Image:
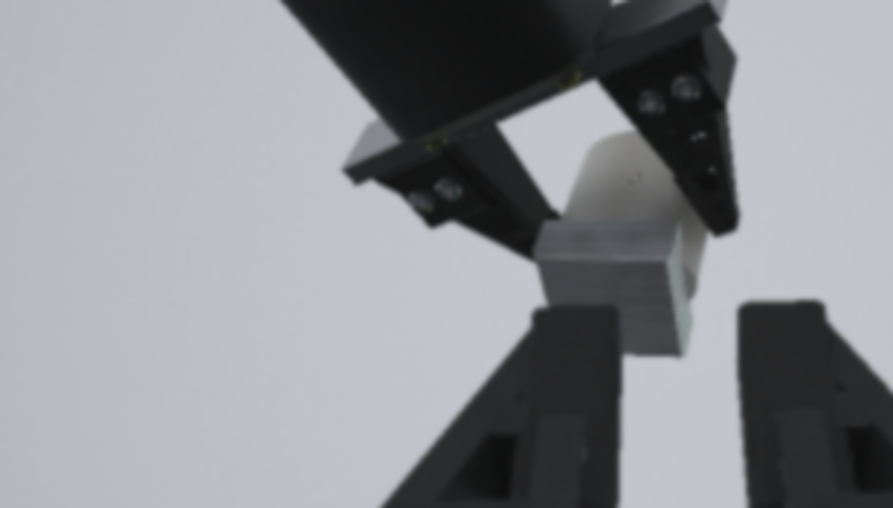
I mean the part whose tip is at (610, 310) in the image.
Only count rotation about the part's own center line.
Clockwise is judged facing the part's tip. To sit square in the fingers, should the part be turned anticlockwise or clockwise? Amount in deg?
25° anticlockwise
